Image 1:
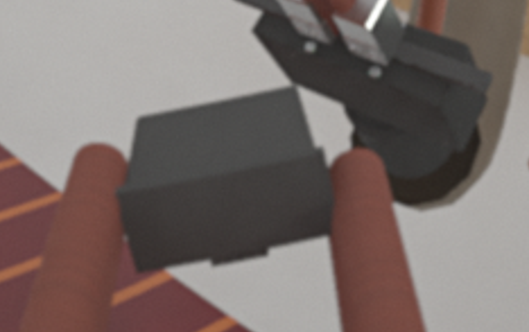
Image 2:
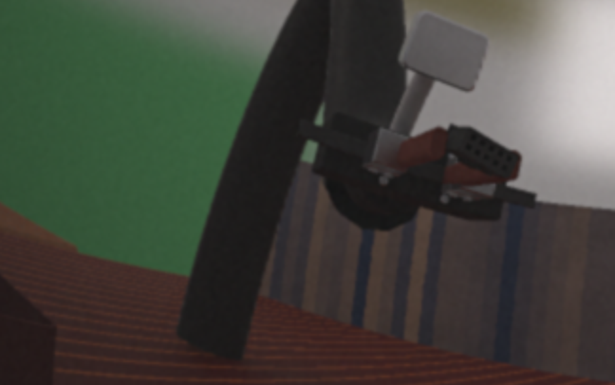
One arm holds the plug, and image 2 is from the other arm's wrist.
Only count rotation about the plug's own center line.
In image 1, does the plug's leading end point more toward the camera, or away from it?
away
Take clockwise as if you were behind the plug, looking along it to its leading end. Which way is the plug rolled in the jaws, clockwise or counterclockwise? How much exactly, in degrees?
counterclockwise, 13 deg
